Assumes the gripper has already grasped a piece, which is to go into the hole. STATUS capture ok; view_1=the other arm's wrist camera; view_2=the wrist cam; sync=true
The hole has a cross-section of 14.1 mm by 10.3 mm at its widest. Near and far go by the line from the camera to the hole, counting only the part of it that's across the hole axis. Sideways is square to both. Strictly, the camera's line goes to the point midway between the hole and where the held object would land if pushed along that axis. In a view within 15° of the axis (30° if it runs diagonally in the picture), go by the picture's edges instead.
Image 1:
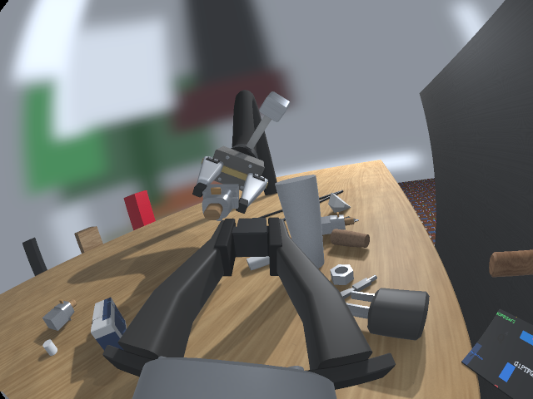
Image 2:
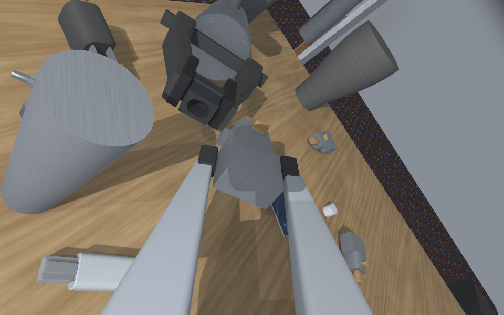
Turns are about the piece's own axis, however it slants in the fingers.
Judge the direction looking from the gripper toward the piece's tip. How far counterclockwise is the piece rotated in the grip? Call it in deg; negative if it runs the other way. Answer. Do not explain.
-21

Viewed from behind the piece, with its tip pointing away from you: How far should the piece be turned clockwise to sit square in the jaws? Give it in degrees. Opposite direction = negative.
-21

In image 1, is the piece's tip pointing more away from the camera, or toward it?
toward

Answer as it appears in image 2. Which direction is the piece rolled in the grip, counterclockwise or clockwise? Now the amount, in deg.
clockwise, 21°
